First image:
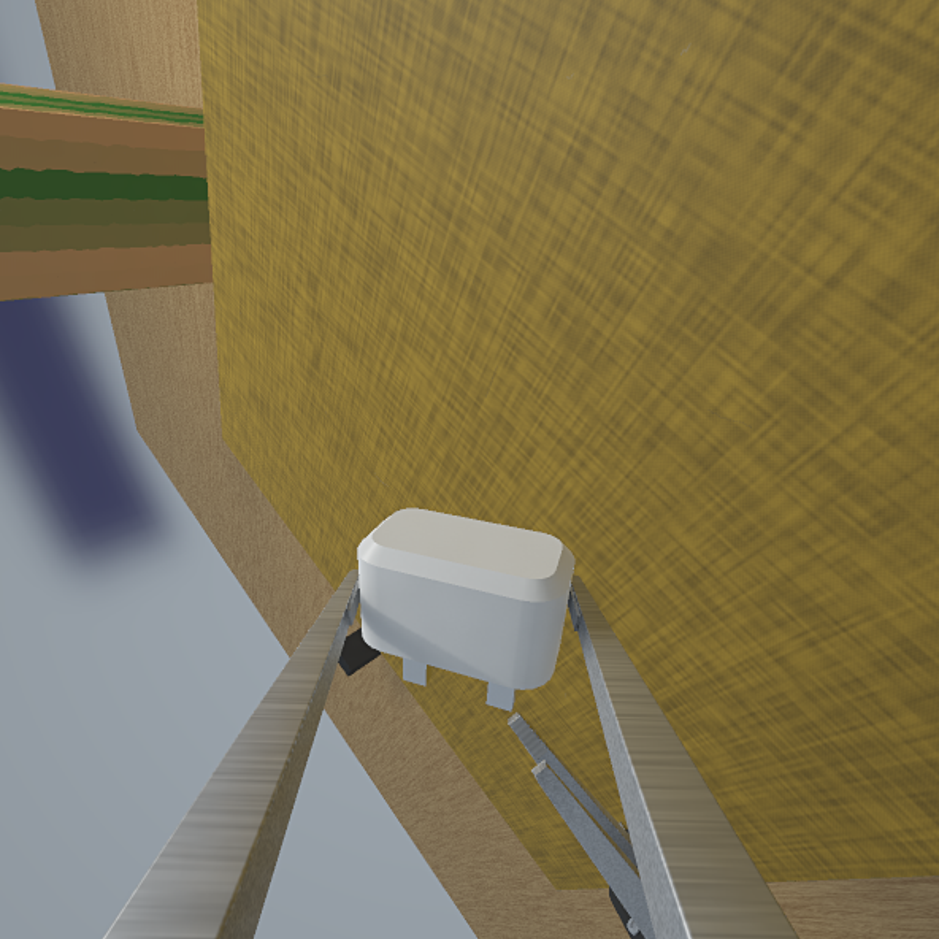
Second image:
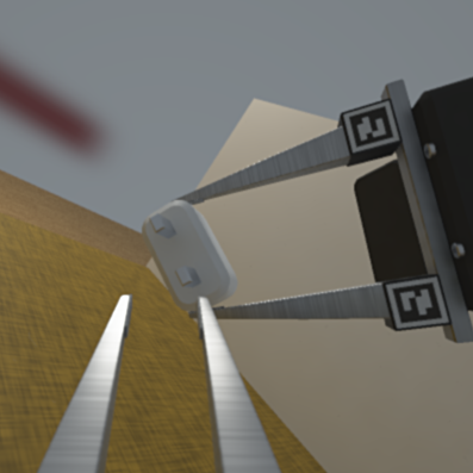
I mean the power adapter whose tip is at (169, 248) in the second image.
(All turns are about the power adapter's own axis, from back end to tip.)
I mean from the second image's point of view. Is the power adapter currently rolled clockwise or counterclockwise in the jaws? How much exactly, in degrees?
counterclockwise, 17.5°

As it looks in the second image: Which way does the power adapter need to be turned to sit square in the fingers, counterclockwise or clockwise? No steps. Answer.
clockwise

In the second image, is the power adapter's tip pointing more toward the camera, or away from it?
toward
